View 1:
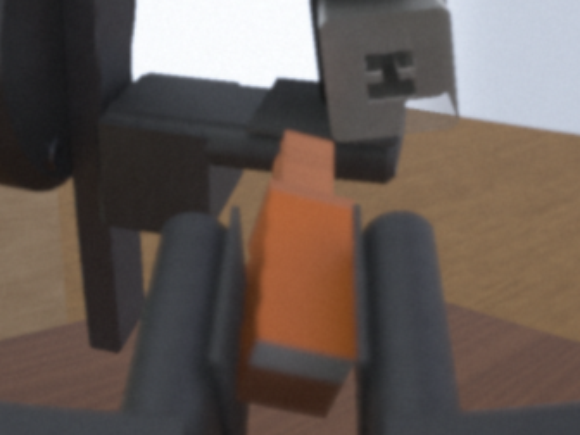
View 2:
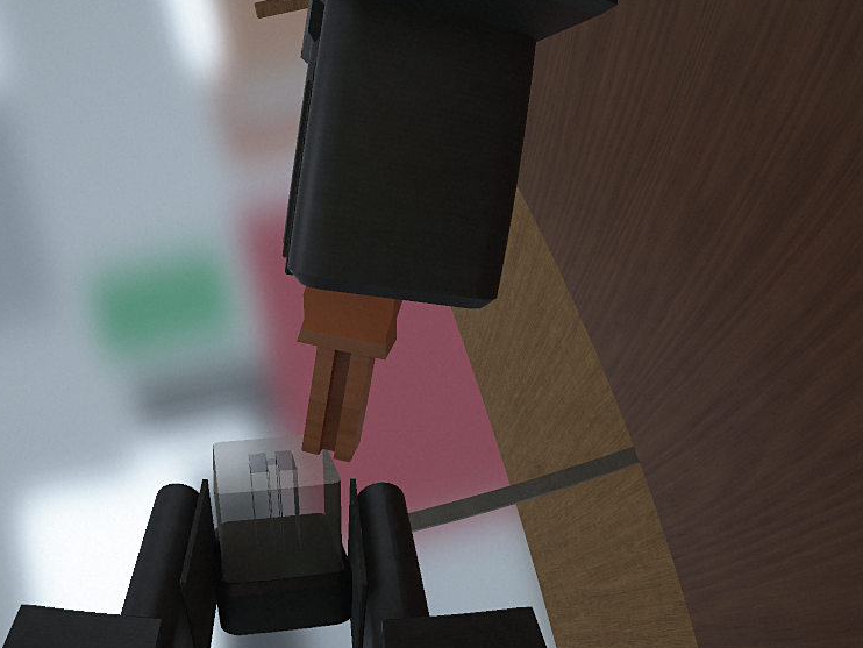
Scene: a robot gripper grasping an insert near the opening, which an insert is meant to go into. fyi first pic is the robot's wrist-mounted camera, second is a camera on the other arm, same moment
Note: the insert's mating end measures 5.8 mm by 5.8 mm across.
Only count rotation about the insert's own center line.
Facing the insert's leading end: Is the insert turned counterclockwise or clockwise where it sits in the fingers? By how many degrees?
19° counterclockwise

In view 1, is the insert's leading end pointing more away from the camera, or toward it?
away

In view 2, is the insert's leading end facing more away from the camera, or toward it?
away

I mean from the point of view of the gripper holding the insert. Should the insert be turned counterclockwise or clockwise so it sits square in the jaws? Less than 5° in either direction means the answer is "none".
counterclockwise

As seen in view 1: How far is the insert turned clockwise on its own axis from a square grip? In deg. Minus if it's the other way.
19
